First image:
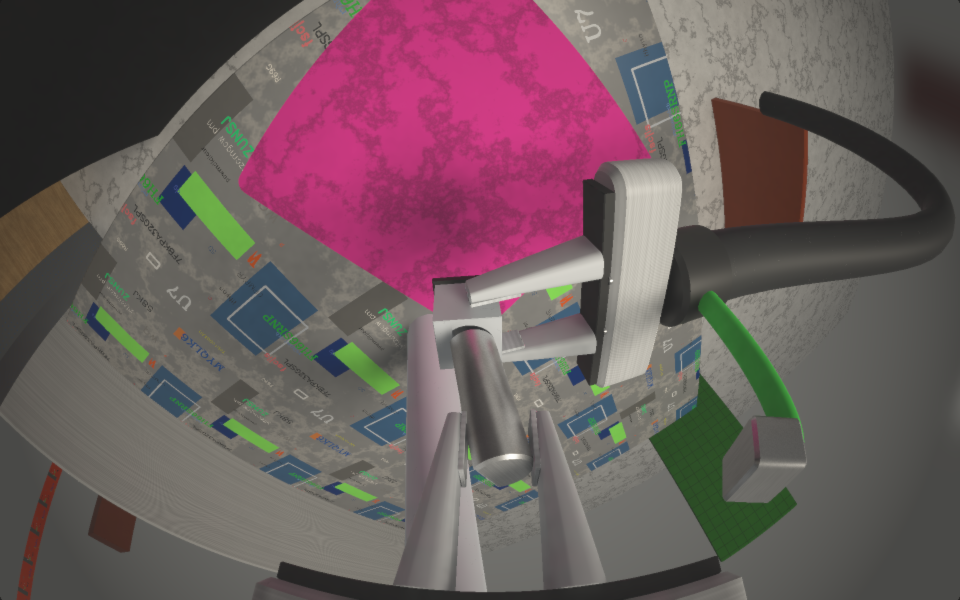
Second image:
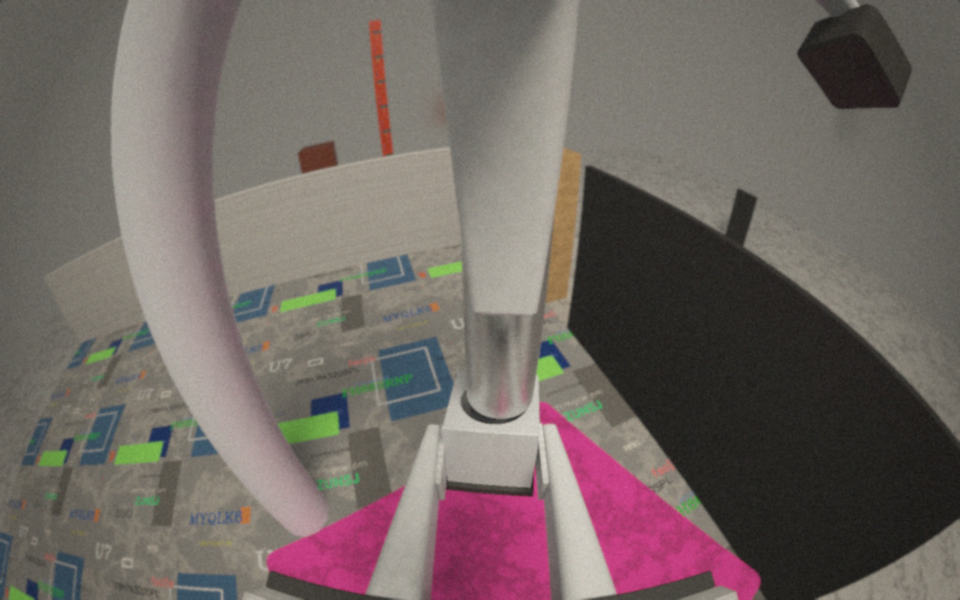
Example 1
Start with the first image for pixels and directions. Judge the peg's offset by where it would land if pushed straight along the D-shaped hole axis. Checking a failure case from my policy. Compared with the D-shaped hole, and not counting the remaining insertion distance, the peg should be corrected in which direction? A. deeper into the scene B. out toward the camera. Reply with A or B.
A
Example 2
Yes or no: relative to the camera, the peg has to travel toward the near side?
No
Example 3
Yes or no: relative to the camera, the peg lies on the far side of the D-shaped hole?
No
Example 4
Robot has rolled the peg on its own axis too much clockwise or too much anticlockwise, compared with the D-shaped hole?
anticlockwise
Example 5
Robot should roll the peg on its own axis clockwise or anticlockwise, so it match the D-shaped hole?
clockwise
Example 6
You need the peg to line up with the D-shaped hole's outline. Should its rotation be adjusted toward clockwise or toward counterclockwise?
It should be adjusted toward clockwise.
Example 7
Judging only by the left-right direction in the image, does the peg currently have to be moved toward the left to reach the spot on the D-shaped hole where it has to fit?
Yes
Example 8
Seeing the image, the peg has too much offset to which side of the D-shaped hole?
The right
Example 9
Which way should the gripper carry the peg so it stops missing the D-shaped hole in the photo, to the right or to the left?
It should carry it to the left.
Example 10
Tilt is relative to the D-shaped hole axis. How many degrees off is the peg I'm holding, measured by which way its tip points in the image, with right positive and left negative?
-7°
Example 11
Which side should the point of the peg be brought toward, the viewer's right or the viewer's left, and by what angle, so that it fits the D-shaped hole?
The viewer's right, 7°
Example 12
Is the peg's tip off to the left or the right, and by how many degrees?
The left, 7°
